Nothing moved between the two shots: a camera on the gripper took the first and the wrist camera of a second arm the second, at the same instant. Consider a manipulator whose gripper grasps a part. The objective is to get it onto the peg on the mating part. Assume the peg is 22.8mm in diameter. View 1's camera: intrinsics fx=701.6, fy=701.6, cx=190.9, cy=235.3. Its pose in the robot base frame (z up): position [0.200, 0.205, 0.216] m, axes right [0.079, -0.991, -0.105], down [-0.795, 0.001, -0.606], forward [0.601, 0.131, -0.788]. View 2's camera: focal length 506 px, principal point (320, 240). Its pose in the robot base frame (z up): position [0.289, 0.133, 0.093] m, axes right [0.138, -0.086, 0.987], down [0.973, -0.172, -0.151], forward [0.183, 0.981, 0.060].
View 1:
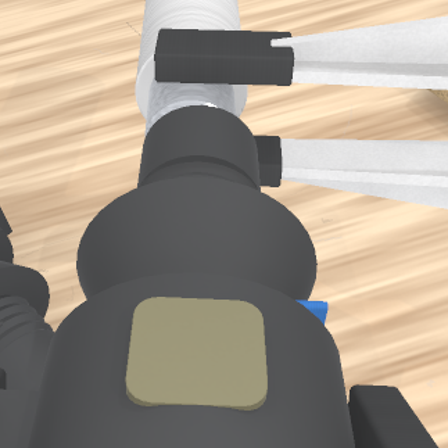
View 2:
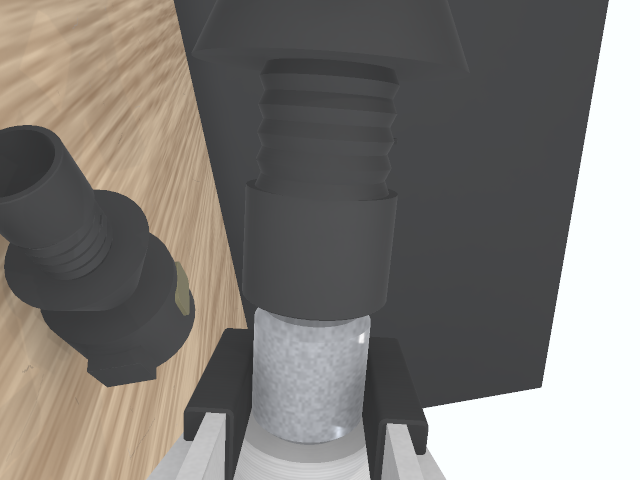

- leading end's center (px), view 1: (199, 154)
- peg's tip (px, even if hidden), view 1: (191, 146)
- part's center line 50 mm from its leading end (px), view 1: (195, 309)
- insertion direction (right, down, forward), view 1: [0.00, -0.66, 0.75]
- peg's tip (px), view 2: (313, 306)
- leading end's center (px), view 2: (314, 292)
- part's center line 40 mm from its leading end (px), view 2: (330, 72)
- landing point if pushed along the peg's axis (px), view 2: (313, 310)
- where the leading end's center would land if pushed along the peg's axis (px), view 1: (199, 146)
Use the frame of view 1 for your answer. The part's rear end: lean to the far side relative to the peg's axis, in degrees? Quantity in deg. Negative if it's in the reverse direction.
-1
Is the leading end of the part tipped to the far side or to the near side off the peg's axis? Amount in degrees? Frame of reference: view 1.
far side, 1 degree
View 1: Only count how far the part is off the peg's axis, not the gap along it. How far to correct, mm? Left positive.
2.0 mm
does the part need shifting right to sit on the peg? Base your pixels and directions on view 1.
no
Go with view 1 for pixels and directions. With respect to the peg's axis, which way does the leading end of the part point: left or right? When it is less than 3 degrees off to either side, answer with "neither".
neither
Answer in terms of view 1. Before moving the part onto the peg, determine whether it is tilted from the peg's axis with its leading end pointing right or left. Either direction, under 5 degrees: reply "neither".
neither
